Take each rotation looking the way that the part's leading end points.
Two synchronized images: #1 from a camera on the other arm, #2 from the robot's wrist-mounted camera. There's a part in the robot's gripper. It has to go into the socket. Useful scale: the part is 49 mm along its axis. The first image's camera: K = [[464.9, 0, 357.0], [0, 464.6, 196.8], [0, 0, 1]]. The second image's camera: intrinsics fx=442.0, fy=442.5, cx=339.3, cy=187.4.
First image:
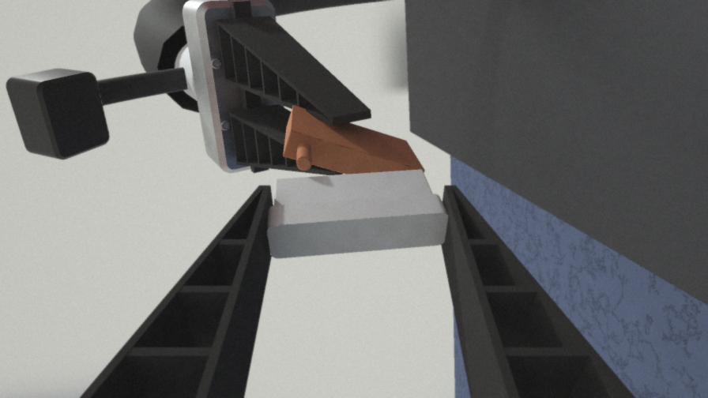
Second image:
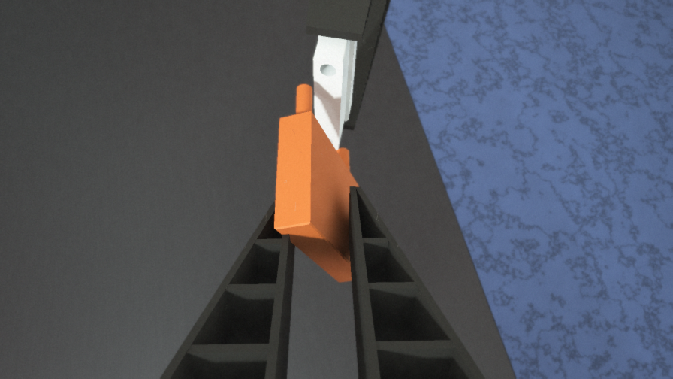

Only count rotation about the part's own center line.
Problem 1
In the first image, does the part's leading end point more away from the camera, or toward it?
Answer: Toward

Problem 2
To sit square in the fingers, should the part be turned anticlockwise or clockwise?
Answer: Clockwise

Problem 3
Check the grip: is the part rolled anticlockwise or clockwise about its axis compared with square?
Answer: Anticlockwise
